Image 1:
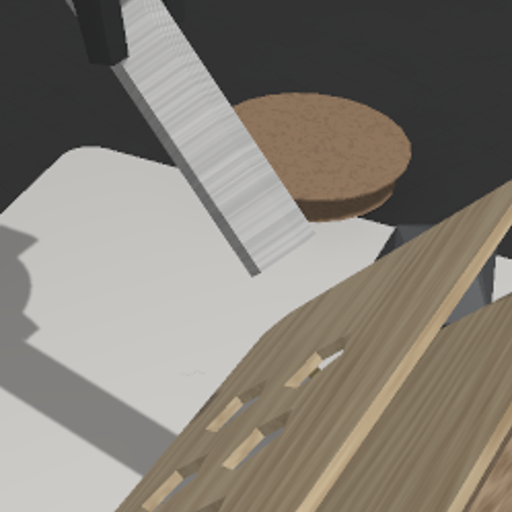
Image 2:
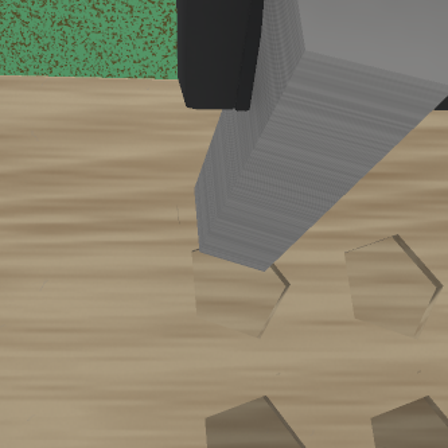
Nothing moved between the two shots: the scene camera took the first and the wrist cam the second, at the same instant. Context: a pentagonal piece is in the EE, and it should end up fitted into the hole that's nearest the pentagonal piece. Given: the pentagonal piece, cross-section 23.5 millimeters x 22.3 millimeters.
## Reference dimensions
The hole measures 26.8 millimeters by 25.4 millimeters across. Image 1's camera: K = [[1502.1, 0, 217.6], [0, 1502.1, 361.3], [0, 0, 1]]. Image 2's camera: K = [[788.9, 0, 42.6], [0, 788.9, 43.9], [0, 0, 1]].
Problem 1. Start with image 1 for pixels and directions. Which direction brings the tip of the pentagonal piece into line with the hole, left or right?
left

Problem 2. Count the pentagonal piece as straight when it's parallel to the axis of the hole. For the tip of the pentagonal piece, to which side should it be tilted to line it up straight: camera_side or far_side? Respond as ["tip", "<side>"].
["tip", "far_side"]

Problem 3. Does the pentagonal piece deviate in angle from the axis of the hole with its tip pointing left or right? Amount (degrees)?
6 deg left

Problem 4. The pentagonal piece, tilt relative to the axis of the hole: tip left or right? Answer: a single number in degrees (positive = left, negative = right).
6
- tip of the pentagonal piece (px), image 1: [283, 256]
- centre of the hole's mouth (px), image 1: [318, 362]
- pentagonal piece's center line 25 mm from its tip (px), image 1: [236, 186]
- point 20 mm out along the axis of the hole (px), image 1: [276, 312]
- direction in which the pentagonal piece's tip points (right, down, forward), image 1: [0.56, 0.83, 0.06]
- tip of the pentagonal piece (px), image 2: [241, 219]
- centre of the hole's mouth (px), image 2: [237, 283]
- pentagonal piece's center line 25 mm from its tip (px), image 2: [259, 190]
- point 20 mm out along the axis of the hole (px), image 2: [261, 271]
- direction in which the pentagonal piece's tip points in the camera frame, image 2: [0.08, 0.43, 0.90]
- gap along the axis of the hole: 32 mm
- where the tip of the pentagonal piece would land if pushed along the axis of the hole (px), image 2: [205, 245]
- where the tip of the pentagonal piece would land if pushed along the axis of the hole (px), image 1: [349, 337]
